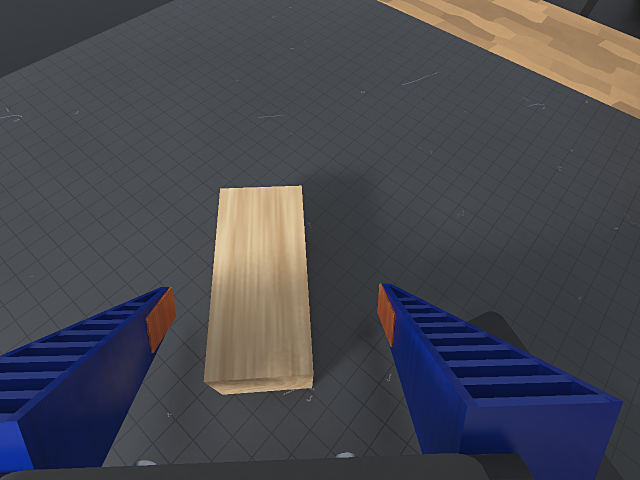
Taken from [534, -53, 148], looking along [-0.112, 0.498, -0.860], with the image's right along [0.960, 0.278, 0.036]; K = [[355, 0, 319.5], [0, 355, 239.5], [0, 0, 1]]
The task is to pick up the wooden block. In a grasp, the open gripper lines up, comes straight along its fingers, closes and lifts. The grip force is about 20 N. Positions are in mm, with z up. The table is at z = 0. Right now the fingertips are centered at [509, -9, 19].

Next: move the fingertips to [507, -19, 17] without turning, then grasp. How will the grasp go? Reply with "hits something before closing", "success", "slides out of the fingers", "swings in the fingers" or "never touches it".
success
